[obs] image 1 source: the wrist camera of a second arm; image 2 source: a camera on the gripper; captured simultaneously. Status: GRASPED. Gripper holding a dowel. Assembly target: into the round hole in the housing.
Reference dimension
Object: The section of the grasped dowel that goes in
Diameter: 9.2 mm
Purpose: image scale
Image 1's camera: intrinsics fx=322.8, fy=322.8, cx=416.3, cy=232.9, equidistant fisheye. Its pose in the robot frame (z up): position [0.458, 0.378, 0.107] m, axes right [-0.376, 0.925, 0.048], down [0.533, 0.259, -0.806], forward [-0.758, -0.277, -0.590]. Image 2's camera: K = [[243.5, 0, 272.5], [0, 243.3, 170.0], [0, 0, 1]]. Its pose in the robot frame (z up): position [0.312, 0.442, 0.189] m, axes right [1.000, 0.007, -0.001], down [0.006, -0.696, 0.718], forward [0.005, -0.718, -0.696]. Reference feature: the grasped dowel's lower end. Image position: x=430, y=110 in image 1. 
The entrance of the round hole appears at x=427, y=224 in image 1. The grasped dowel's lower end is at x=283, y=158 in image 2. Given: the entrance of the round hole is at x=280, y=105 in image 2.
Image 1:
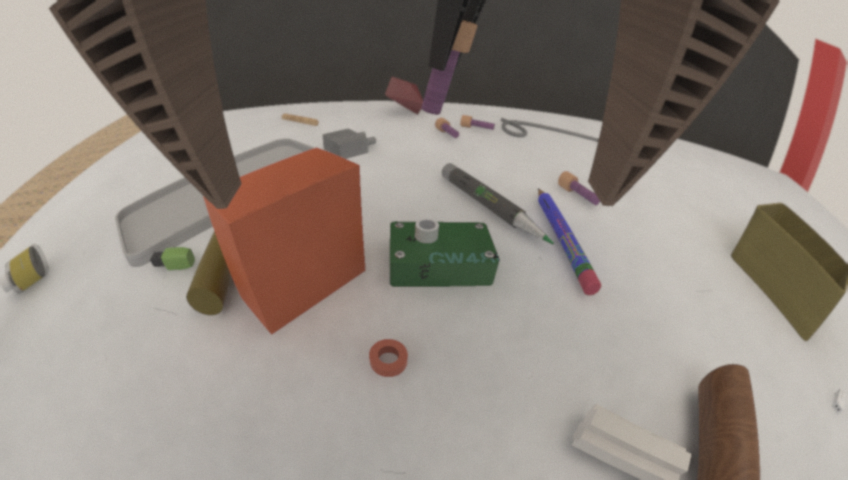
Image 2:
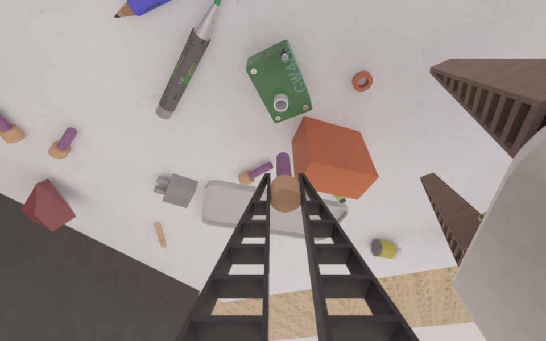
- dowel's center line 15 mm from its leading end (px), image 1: x=439, y=80
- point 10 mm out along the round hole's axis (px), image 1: x=428, y=209
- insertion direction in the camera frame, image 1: [-0.05, 0.81, 0.59]
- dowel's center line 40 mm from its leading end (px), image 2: x=285, y=196
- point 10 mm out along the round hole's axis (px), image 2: x=281, y=111
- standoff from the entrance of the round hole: 62.9 mm
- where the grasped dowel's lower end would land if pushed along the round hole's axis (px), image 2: x=280, y=107
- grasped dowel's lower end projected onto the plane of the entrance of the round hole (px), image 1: x=423, y=223

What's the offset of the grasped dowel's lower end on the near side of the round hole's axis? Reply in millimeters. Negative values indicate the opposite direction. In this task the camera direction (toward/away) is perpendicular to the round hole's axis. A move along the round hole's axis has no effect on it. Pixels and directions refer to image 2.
-2.5

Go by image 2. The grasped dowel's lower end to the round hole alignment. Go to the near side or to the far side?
near side

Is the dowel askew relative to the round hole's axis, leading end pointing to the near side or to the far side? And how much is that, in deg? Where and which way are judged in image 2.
far side, 12 degrees

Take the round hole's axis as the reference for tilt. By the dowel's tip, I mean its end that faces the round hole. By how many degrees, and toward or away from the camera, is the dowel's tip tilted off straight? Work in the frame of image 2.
12 degrees, away from the camera.

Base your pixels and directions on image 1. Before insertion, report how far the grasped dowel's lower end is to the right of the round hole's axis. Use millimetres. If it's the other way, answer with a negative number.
-2.4
